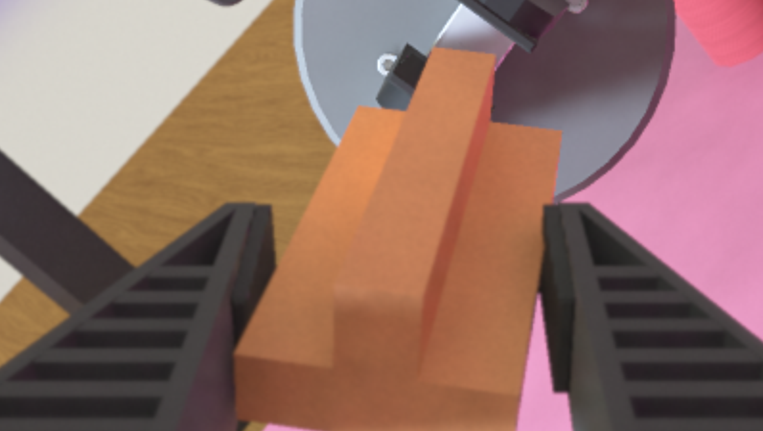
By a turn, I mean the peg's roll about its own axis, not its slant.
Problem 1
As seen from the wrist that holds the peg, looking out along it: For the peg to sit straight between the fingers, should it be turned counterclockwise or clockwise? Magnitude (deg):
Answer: 3° counterclockwise
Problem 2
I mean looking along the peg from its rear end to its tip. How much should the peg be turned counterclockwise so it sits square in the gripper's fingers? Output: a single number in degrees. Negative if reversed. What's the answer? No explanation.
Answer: 3
